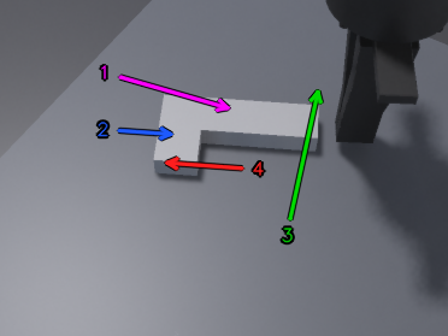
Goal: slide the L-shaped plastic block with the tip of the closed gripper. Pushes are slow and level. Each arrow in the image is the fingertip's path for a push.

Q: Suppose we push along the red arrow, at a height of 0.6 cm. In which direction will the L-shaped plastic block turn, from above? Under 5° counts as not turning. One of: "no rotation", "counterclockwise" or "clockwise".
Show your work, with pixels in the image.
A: The push goes from (241, 168) to (167, 162).
In the image, it goes mostly left.
The center of mass is at (226, 128).
The push's line passes below the center of mass.
Pushing left, below the center of mass, turns it clockwise.
Answer: clockwise
